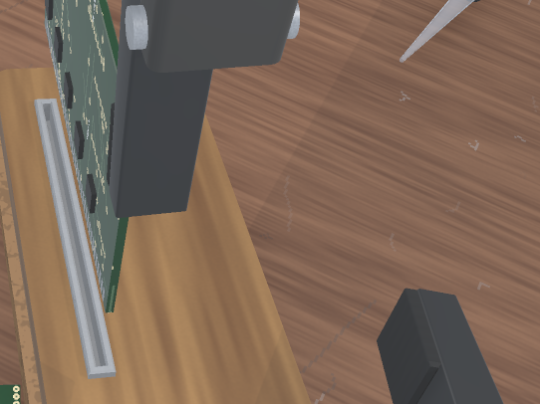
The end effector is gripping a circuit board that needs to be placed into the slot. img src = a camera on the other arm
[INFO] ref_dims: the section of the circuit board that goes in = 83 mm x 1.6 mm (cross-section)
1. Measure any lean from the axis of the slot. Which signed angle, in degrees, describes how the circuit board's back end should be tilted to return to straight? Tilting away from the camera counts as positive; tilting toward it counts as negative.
+5°
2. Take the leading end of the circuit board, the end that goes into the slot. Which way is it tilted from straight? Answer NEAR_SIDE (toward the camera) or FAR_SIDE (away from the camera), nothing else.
FAR_SIDE
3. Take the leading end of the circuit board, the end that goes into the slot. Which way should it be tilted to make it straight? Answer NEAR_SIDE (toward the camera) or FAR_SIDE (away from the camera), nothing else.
NEAR_SIDE
